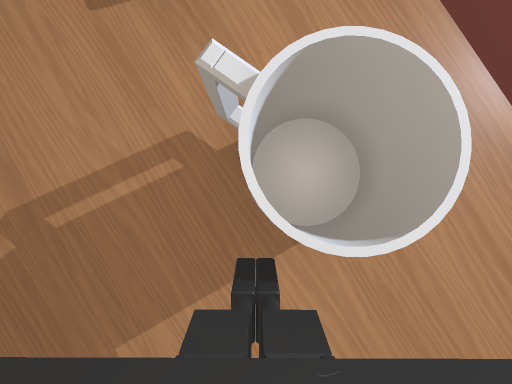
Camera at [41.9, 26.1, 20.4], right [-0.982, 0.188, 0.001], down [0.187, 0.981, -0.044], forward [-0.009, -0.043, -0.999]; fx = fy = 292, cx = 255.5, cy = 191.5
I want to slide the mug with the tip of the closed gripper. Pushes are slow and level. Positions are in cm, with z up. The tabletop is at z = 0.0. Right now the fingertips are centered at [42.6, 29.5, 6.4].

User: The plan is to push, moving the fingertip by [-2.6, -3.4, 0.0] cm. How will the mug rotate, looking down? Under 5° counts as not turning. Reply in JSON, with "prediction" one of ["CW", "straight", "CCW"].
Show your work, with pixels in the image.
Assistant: The push goes from [255, 278] to [295, 198].
In the image, it goes mostly up.
The center of mass is at [309, 156]. Projected to the push's height, it's at [317, 150].
The push's line passes through the center of mass.
Pushing up, through the center of mass, slides it with almost no turn.
Answer: {"prediction": "straight"}

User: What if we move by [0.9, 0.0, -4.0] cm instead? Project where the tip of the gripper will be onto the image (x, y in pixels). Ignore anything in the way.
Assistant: [240, 265]

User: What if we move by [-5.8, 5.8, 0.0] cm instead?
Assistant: [401, 378]
